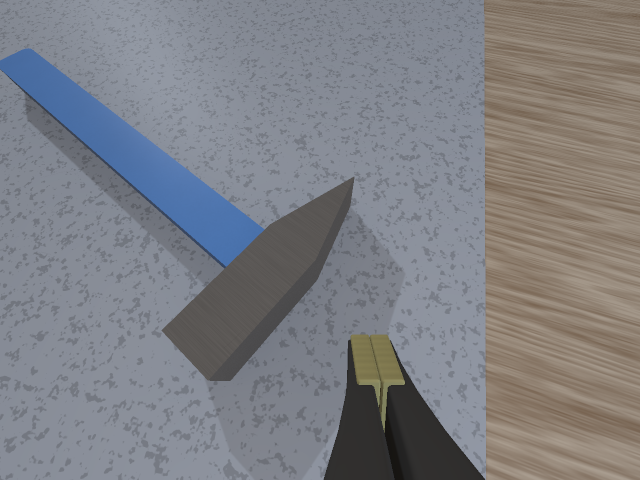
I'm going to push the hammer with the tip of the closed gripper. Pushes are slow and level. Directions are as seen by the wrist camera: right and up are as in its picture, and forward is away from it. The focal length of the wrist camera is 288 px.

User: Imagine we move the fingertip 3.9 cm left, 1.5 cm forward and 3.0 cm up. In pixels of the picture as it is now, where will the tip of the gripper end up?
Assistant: (262, 268)

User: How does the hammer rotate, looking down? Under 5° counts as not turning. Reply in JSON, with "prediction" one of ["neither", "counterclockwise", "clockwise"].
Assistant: {"prediction": "neither"}

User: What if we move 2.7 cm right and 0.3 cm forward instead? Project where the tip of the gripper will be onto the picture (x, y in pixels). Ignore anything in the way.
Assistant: (444, 356)

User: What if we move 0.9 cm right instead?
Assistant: (393, 359)
